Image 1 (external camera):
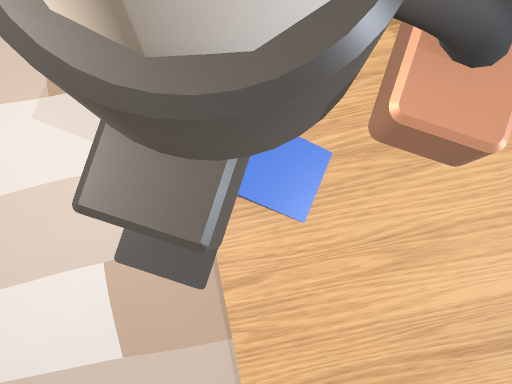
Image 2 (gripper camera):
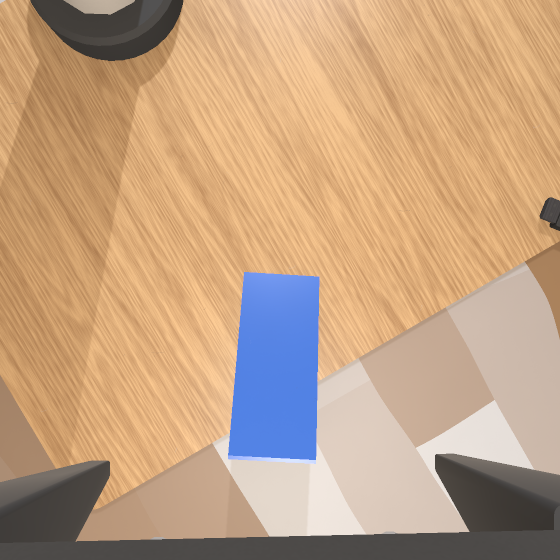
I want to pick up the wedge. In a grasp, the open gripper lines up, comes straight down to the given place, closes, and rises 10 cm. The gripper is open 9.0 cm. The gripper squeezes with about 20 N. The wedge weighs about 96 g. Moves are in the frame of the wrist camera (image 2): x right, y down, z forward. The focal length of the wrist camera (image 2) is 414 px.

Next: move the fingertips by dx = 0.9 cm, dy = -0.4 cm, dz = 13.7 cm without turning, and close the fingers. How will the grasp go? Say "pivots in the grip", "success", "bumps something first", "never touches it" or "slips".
success

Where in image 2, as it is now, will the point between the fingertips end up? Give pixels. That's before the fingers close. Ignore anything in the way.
(292, 357)

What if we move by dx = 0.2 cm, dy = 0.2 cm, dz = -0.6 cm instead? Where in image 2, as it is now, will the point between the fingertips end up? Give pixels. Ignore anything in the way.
(281, 483)

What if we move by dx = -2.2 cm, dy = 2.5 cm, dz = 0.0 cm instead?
(194, 556)

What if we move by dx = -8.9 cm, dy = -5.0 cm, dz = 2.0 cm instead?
(2, 283)

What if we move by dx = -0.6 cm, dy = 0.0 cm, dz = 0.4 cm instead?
(252, 458)
